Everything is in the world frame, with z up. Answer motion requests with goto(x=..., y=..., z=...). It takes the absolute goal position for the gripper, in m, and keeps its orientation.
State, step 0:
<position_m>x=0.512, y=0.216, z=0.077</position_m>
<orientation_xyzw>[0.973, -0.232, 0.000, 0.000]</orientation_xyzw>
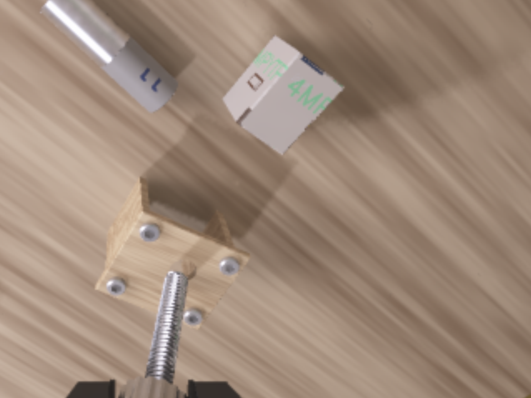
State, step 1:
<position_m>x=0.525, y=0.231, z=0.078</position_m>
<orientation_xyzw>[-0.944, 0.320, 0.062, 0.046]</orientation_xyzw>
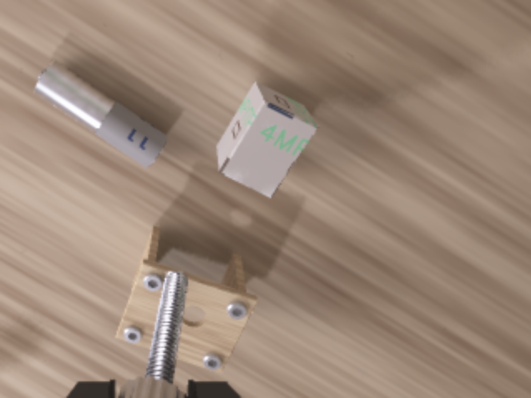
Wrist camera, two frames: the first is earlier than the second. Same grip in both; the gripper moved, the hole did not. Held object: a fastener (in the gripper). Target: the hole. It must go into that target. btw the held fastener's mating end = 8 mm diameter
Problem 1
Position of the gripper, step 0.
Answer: x=0.512, y=0.216, z=0.077
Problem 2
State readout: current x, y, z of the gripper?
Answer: x=0.525, y=0.231, z=0.078
